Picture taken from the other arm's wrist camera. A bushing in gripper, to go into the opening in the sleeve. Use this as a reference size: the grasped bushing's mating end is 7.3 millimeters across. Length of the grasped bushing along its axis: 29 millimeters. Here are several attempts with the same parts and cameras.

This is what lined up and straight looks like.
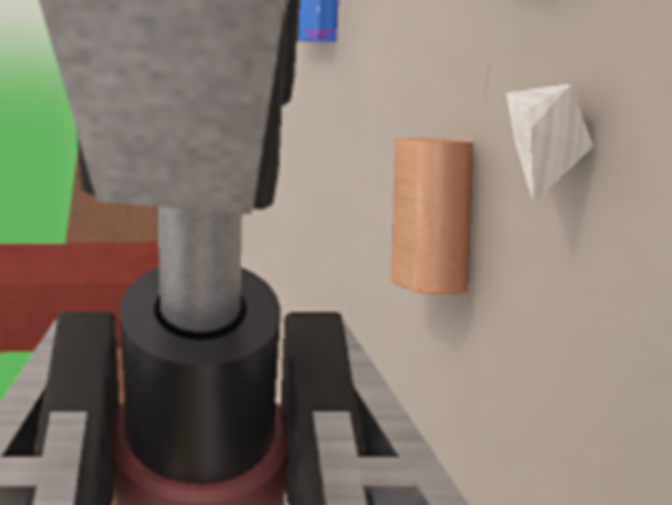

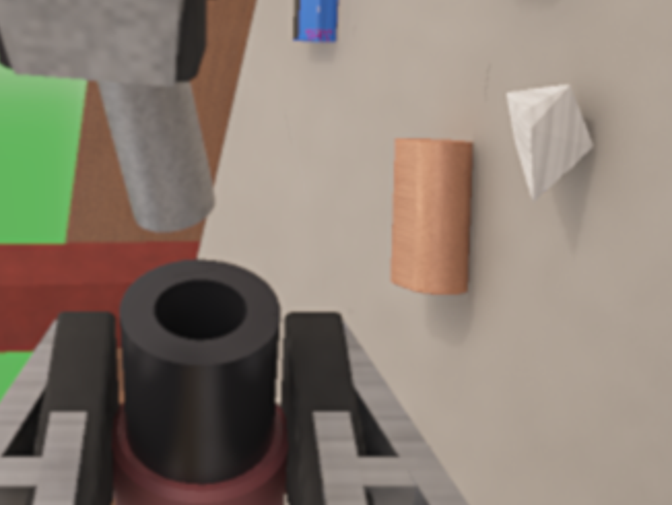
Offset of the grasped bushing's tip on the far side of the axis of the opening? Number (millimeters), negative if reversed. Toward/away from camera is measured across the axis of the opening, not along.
+1.3
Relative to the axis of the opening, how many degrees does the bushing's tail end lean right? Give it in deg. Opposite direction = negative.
-11
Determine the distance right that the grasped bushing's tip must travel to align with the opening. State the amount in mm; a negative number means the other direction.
+2.3
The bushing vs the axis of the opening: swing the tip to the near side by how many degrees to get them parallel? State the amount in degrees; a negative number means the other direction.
-1
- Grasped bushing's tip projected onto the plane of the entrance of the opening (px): (176,300)
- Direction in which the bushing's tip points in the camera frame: [0.19, 0.83, 0.53]
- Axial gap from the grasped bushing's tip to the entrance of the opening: 10.7 mm

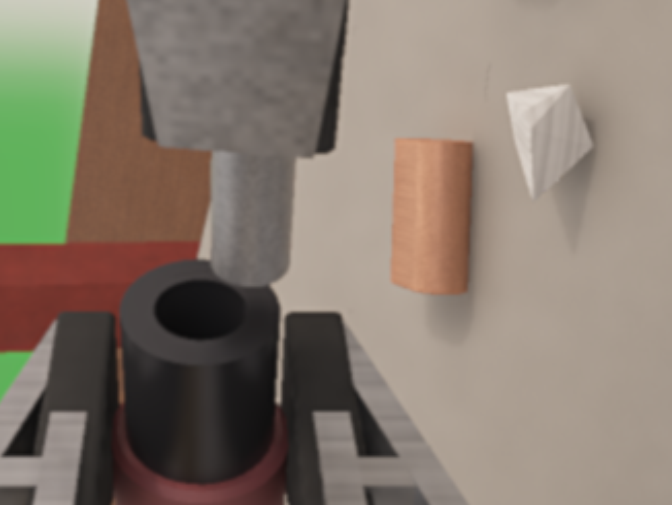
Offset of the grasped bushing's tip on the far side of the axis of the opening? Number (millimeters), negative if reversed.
+2.4
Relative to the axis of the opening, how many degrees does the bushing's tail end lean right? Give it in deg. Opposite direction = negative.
0
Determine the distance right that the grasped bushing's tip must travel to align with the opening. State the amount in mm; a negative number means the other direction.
-4.5
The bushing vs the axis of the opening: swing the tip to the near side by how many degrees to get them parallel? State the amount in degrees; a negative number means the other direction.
-1
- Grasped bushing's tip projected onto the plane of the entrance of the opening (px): (249,293)
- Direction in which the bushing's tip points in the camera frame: [0.00, 0.84, 0.55]
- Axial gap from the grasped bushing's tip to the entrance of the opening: 3.8 mm

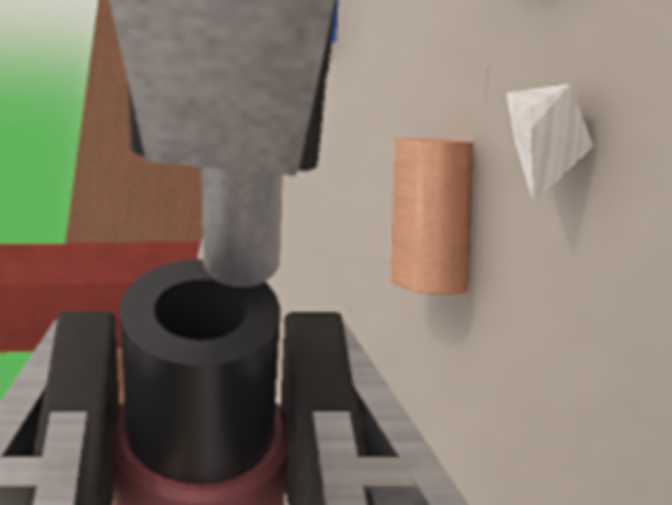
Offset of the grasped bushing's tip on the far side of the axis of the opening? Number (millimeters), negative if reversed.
+5.2
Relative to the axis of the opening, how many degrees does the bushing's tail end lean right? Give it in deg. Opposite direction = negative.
-1
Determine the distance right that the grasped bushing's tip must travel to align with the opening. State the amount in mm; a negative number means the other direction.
-3.8
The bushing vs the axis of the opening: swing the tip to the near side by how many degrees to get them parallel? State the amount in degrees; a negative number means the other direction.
+5
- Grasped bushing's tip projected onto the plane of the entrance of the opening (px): (241,274)
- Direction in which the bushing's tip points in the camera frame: [0.02, 0.78, 0.62]
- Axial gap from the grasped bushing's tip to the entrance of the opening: 1.8 mm

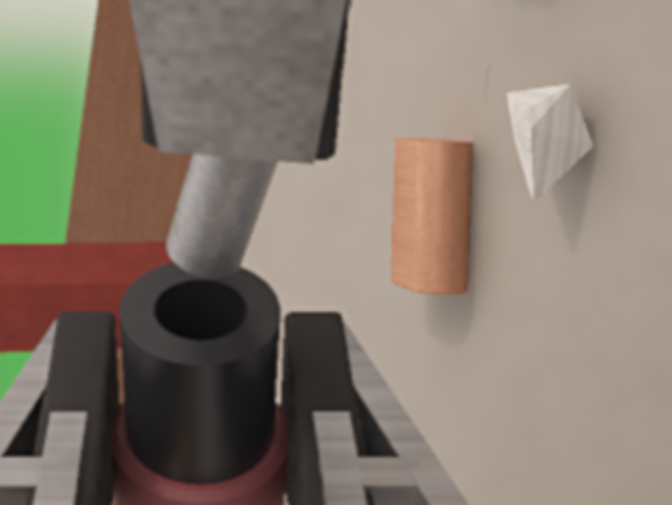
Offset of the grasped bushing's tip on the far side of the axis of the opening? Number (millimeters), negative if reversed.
+4.6
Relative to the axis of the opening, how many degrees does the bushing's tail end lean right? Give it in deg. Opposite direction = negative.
+13
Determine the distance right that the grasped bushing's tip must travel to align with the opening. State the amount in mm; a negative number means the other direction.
-0.4
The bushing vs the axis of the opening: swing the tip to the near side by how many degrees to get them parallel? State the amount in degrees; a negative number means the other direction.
+5
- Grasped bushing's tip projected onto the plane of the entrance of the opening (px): (204,277)
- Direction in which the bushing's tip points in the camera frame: [-0.24, 0.76, 0.61]
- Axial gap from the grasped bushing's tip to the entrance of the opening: 3.2 mm

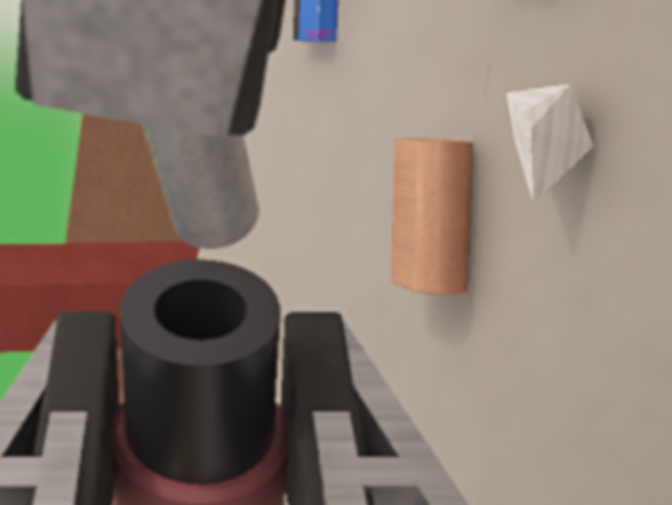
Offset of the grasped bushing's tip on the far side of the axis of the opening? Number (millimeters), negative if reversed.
-2.9
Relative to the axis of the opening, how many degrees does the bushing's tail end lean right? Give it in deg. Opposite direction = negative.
-10
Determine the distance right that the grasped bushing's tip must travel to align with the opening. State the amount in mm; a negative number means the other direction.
-1.3
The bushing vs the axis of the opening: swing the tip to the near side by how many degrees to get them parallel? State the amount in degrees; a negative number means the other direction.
+16
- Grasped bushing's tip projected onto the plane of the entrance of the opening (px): (214,330)
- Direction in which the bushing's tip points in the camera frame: [0.17, 0.63, 0.76]
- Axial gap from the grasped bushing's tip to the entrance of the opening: 13.0 mm

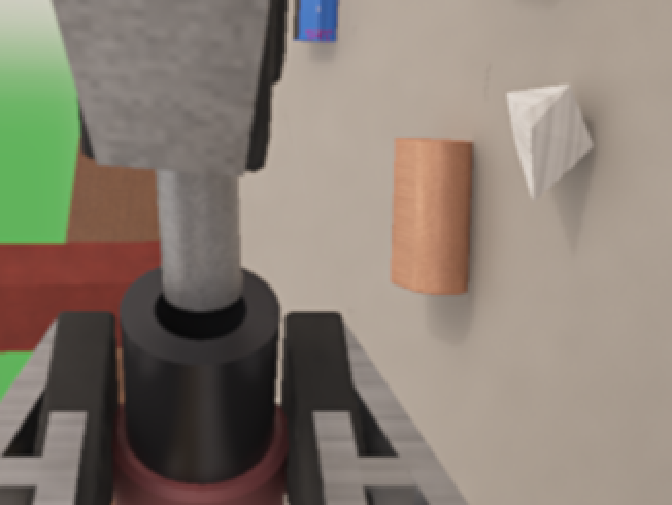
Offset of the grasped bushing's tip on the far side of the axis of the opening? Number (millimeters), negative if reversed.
+2.2
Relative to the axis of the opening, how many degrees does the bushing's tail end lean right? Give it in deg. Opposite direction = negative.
-2
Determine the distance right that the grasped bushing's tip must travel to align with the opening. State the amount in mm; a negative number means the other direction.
-0.2
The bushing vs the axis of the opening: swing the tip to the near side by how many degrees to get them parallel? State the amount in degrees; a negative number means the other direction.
-7
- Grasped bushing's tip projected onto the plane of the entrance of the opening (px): (202,293)
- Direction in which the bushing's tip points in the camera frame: [0.04, 0.89, 0.46]
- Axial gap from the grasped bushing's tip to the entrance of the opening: 0.6 mm
